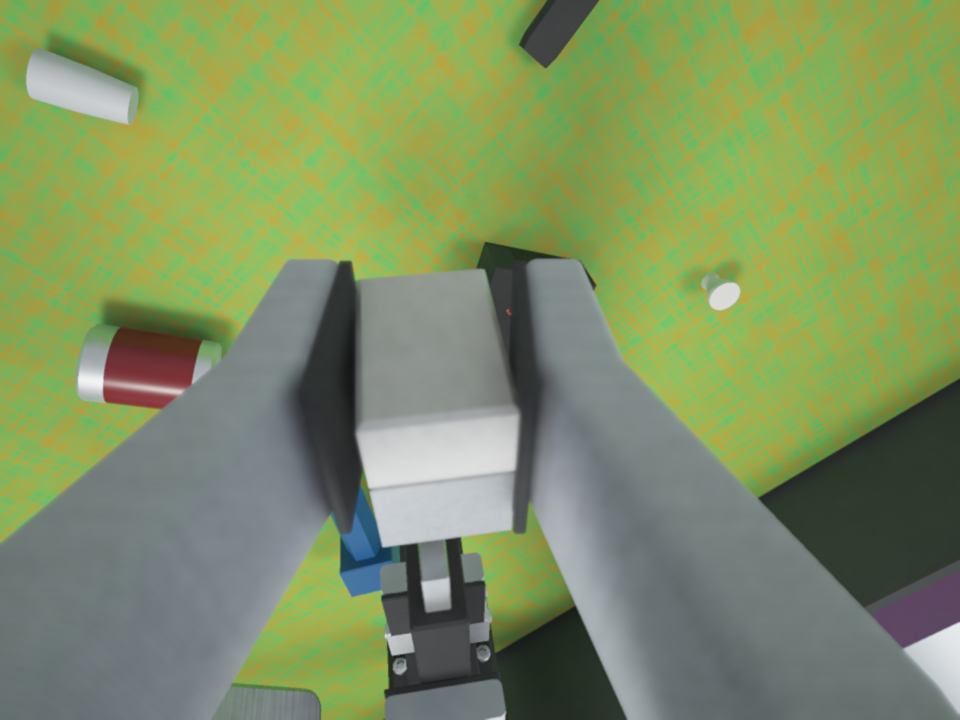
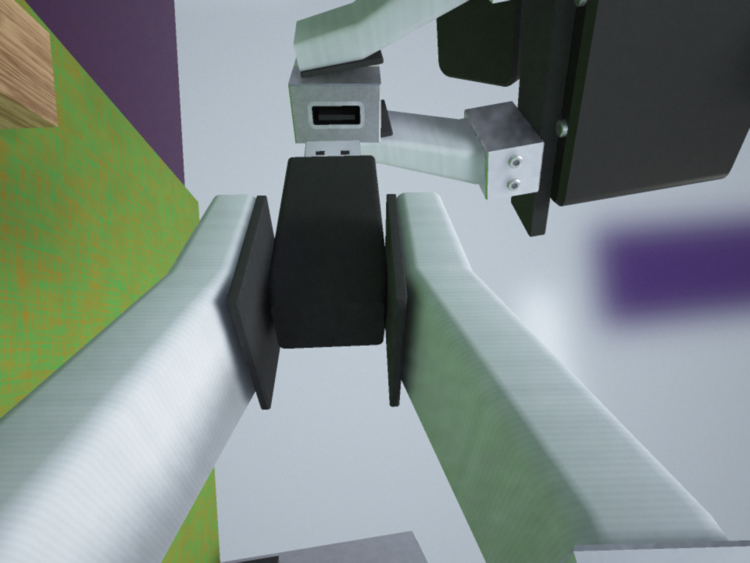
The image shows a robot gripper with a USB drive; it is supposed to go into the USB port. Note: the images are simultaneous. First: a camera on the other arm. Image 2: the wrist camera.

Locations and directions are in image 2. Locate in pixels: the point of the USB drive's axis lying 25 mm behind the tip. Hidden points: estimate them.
(332, 214)
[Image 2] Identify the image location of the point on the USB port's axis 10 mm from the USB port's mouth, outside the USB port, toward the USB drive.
(334, 132)
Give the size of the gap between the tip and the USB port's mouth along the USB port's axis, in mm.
23.1
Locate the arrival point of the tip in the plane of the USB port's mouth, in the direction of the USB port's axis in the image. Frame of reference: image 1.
(423, 465)
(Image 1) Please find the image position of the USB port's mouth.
(438, 461)
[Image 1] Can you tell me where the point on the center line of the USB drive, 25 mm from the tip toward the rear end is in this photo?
(438, 608)
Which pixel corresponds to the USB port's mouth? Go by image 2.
(336, 115)
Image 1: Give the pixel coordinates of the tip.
(431, 544)
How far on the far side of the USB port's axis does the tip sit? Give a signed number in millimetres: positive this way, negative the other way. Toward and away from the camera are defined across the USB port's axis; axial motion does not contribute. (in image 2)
-2.1
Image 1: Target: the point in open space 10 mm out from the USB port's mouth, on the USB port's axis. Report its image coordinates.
(441, 500)
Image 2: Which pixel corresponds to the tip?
(333, 149)
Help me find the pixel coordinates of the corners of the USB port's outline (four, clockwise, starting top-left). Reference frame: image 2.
(311, 105), (360, 105), (360, 124), (313, 124)
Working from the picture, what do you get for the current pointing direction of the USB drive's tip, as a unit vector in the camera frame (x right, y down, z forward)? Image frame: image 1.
[0.01, -0.72, -0.69]
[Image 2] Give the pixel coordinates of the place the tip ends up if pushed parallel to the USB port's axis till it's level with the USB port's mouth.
(337, 107)
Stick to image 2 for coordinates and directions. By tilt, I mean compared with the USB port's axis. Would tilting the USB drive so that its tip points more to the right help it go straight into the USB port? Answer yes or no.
yes
